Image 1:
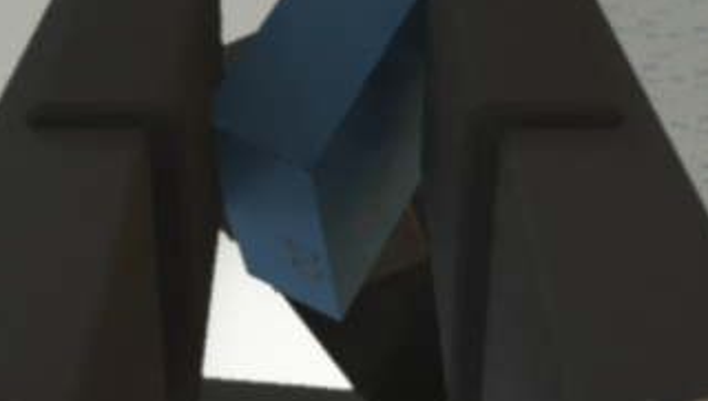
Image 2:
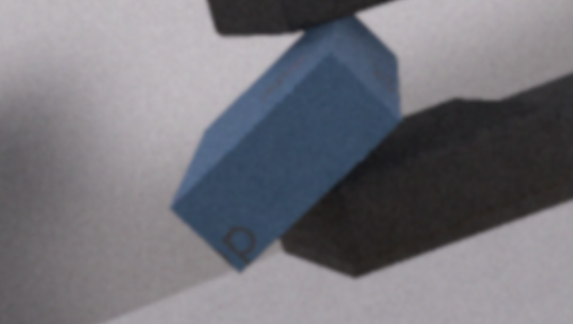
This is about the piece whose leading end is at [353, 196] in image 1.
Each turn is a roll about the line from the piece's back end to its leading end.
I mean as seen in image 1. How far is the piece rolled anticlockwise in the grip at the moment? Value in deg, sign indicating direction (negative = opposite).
-29
